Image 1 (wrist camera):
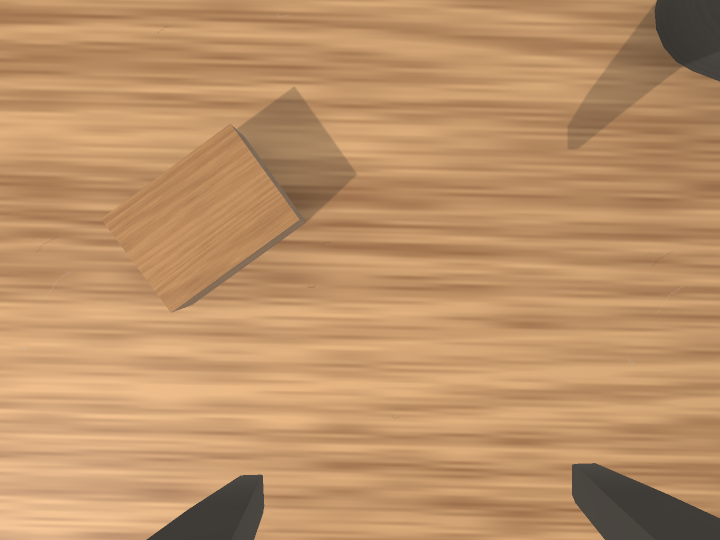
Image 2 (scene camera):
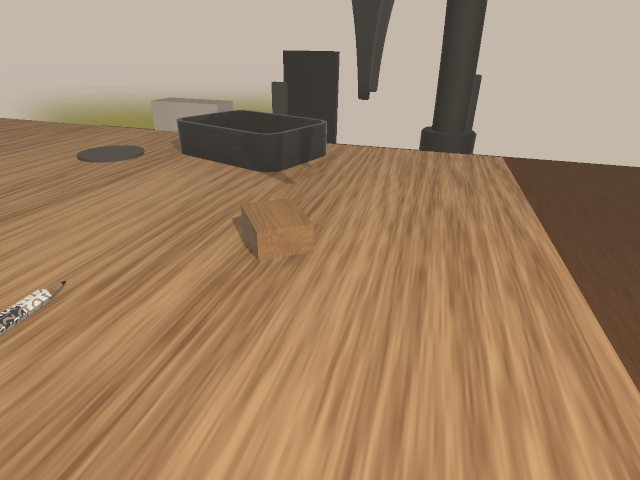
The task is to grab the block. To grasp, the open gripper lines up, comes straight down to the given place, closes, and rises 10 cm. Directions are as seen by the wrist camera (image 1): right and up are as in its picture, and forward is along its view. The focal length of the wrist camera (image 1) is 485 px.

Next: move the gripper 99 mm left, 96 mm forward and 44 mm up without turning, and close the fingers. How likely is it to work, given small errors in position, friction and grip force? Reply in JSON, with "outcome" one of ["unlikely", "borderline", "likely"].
{"outcome": "unlikely"}

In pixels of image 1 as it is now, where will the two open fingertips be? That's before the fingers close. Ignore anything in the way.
(62, 271) and (218, 266)
